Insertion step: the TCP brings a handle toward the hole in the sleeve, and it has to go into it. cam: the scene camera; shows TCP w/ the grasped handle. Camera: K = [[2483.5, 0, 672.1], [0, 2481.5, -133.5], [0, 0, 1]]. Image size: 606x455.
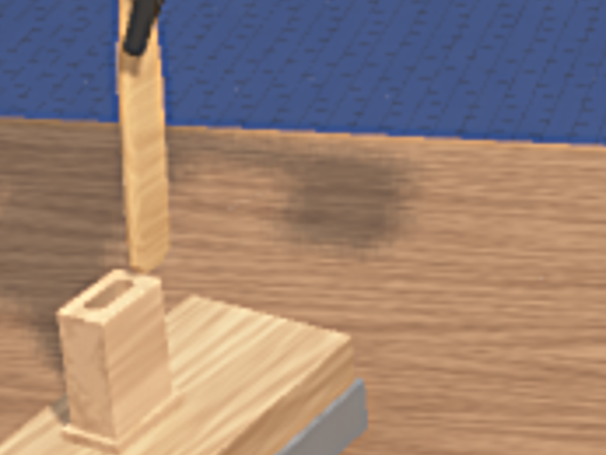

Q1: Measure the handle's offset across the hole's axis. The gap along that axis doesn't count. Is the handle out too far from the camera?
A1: Yes

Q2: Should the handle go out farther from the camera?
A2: No

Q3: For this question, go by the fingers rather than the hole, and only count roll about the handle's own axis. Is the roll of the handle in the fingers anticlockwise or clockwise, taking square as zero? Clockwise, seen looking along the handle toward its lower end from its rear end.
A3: Clockwise

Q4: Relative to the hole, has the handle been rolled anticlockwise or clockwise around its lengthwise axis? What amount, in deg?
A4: Can't tell exactly from this view: somewhere between 17° clockwise and 12° anticlockwise. A closer look or another angle would help.

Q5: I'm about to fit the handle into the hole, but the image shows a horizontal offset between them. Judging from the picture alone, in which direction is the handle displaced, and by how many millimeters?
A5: Right, 11 mm.

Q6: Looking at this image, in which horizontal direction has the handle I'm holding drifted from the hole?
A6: To the right.
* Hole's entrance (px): (109, 294)
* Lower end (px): (150, 266)
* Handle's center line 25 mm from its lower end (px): (145, 184)
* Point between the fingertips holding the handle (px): (139, 38)
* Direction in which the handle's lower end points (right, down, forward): [-0.02, 0.94, 0.35]
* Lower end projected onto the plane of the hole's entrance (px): (150, 267)
